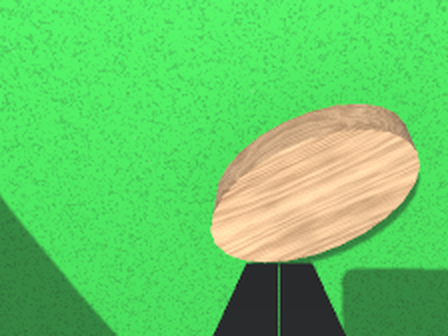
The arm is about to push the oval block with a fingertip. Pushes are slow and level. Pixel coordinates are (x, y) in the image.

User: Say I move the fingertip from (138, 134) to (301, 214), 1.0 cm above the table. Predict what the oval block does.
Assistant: It slides, and turns counterclockwise by about 40° (seen from above).
